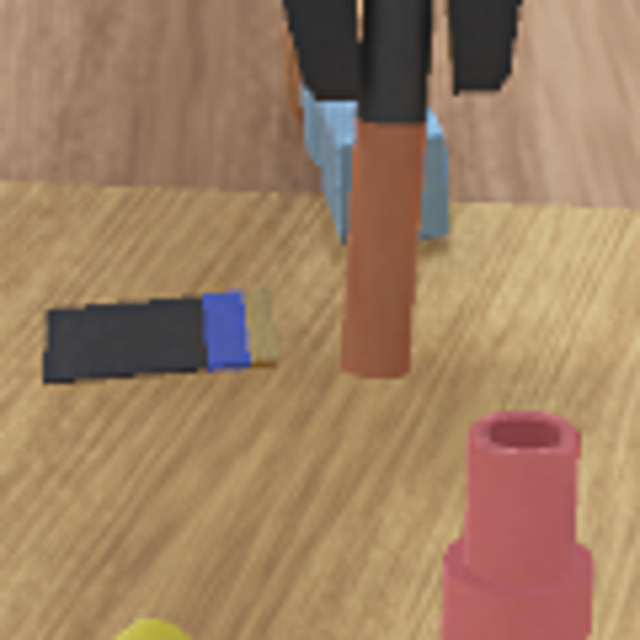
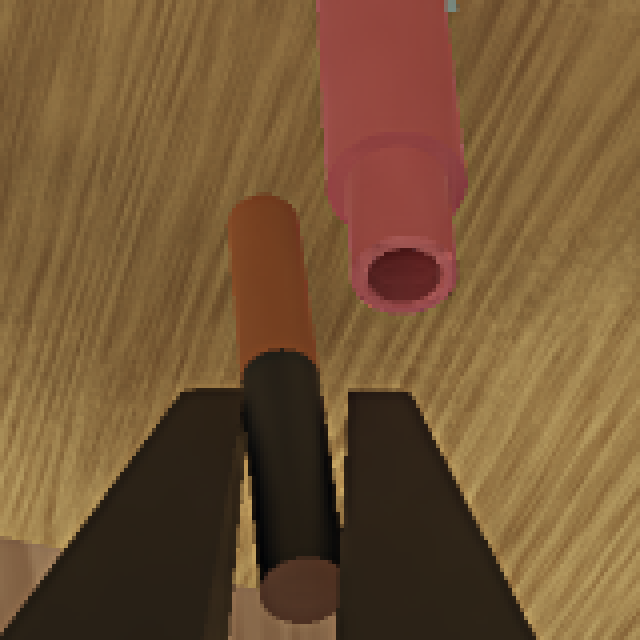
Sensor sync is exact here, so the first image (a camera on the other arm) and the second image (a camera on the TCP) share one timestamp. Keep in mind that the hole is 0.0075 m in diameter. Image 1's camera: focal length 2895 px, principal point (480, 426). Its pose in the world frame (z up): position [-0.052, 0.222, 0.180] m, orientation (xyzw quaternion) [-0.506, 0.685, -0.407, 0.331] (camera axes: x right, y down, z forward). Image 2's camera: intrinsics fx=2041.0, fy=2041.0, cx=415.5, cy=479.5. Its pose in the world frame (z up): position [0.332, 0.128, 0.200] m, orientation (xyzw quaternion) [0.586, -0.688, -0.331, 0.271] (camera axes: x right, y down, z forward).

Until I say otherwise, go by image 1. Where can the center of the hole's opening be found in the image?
(524, 431)
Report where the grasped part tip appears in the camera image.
(374, 370)
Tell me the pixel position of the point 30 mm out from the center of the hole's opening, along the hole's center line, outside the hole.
(537, 136)
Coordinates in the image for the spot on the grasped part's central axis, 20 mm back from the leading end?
(388, 170)
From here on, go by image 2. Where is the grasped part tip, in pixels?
(263, 225)
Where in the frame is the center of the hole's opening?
(404, 278)
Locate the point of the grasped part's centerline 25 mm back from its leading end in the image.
(280, 381)
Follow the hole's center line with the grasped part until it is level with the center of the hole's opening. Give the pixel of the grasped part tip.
(262, 210)
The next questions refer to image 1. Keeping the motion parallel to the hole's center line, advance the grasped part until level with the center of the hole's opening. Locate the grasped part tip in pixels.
(374, 390)
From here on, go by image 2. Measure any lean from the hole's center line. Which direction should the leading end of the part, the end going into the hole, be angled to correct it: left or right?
right
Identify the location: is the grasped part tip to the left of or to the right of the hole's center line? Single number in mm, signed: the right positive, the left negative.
-13.7
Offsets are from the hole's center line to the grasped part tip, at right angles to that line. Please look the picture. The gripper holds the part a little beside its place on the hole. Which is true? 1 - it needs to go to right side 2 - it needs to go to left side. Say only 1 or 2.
1
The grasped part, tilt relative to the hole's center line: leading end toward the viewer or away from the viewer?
Away
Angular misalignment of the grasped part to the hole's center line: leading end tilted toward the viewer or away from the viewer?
Away
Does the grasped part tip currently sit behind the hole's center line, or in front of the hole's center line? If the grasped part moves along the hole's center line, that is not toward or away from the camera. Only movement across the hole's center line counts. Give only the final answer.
In front
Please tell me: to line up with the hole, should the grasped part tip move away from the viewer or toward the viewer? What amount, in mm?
Away, 10.1 mm
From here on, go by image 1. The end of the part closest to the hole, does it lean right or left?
It leans left.
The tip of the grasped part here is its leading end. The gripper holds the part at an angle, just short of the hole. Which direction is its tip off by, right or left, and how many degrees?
Left, 2.2 degrees
